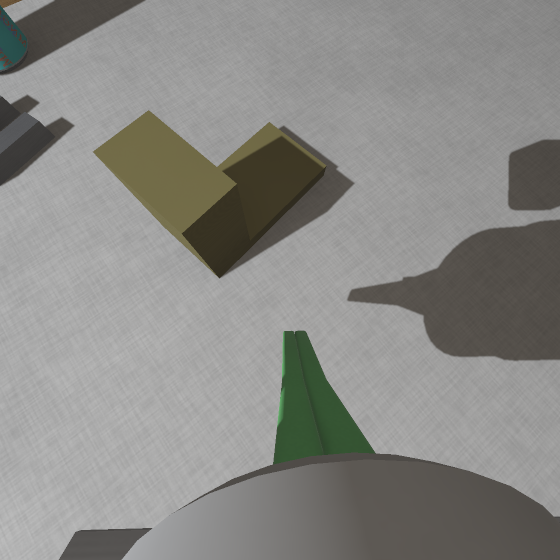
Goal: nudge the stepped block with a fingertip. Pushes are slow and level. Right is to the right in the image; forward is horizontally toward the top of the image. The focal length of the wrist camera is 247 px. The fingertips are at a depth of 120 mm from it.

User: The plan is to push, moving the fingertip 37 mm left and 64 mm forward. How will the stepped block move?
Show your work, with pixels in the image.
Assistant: The push goes from [294, 335] to [225, 216].
In the image, it goes mostly up.
The center of mass is at [214, 201]. Projected to the push's height, it's at [208, 186].
The push's line passes through the center of mass.
Pushing up, through the center of mass, slides it with almost no turn.
Answer: It slides along with almost no turn.

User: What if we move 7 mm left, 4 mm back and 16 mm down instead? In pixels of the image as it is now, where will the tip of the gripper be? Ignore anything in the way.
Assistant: [278, 344]
